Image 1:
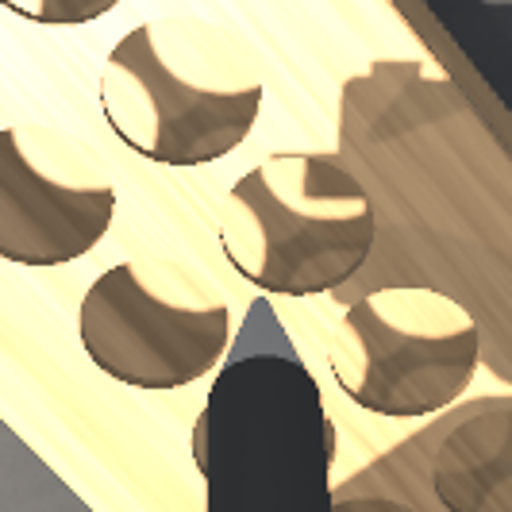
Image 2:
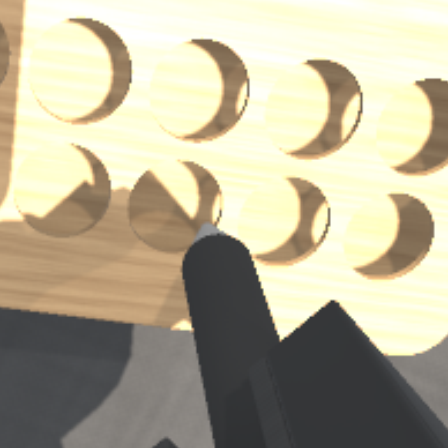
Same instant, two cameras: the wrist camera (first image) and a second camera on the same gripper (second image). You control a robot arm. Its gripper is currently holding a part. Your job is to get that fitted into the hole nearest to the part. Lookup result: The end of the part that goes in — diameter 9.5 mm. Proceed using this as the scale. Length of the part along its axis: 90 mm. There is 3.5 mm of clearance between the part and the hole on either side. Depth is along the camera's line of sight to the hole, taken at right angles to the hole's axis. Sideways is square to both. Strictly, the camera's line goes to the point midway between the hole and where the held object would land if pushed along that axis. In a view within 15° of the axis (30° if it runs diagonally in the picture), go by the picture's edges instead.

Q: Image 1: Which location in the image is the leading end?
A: (260, 304)
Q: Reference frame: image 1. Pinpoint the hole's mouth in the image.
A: (296, 227)
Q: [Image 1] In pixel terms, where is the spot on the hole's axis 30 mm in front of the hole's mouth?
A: (297, 378)
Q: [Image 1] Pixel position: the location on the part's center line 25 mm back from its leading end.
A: (266, 463)
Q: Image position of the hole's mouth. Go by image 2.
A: (175, 207)
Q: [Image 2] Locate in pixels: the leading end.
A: (206, 228)
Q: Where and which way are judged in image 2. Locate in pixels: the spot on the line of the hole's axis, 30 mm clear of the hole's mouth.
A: (202, 278)
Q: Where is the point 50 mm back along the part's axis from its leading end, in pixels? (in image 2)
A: (246, 376)
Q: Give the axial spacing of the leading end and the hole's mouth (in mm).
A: 16.4 mm
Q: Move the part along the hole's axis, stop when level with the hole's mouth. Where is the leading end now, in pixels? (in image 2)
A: (191, 193)
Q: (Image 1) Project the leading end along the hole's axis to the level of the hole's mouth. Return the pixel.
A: (262, 227)
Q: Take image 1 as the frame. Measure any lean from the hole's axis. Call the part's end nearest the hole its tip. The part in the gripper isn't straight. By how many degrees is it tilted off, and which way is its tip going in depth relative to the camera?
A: 3°, tip toward the camera
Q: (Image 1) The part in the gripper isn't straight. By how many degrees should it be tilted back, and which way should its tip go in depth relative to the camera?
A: 3°, tip away from the camera
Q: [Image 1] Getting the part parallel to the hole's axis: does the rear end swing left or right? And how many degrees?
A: left, 2°
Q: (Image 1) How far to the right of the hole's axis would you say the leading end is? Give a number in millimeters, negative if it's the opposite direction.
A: -3.6
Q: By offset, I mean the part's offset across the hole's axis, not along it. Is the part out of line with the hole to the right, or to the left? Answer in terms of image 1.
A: left
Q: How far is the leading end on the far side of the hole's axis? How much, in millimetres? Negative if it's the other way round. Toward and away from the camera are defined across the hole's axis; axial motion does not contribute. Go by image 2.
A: -1.2
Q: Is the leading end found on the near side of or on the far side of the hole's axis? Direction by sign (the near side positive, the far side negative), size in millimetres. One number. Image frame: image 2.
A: 1.2
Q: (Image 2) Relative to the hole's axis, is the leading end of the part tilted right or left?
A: right
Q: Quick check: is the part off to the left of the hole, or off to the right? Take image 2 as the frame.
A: It's off to the right.
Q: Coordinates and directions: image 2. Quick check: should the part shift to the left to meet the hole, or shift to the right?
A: It should shift to the left.
